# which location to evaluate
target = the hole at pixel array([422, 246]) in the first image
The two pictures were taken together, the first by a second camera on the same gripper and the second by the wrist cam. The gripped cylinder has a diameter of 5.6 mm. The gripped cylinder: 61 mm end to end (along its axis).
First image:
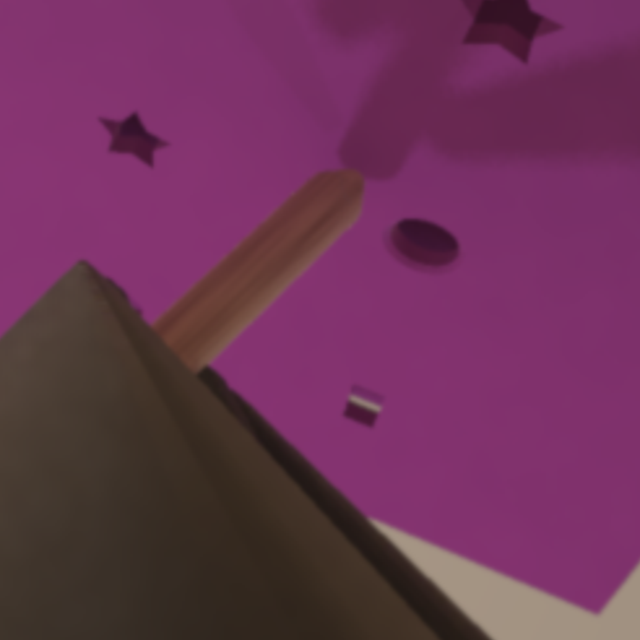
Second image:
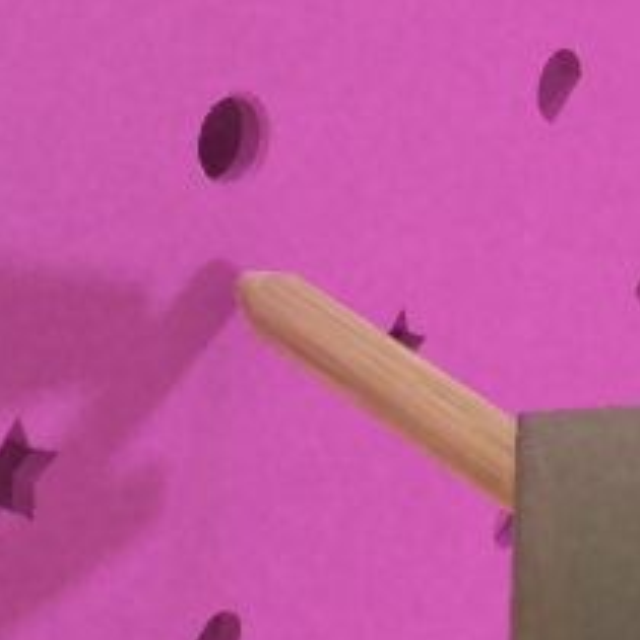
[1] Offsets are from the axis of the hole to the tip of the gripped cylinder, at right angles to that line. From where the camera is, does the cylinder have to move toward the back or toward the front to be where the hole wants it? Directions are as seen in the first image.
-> back

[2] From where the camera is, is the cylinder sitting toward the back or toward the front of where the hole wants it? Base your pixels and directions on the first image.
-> front

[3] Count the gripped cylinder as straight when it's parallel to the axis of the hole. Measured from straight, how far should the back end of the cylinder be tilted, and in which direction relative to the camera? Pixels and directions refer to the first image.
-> 9°, away from the camera

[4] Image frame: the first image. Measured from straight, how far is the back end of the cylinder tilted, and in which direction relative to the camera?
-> 9°, toward the camera

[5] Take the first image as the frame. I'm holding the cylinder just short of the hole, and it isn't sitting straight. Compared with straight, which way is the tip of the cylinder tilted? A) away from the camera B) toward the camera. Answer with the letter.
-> A

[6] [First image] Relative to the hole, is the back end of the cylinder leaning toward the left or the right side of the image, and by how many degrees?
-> Toward the left side, 14 degrees

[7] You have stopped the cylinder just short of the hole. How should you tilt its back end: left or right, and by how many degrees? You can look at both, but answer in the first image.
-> Right, 14°

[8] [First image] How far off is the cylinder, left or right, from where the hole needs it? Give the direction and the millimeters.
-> 8 mm left
